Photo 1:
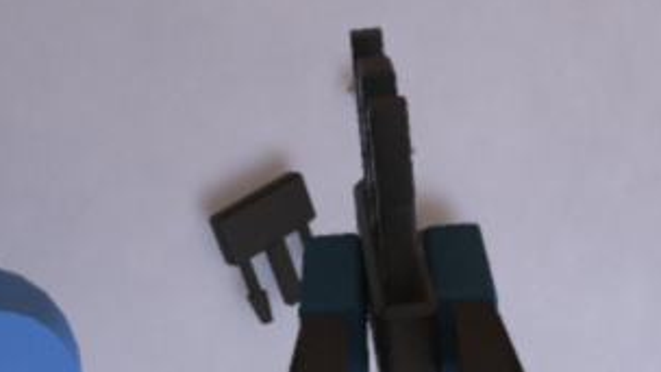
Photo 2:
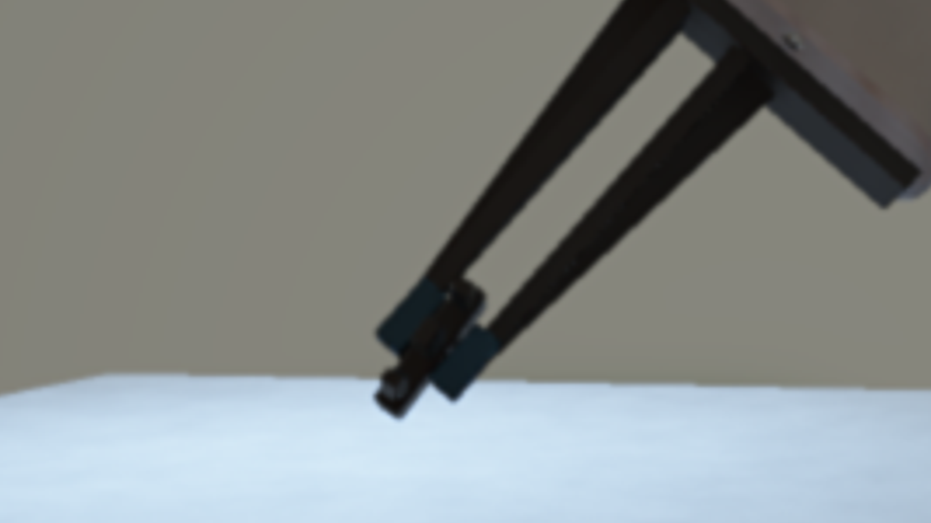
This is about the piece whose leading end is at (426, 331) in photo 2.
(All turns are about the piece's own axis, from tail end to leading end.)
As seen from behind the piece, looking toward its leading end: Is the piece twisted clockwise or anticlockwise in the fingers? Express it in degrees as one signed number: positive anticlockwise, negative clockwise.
-4.2
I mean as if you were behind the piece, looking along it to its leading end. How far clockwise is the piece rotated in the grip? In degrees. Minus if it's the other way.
4.2
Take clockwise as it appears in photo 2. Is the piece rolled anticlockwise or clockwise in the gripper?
anticlockwise
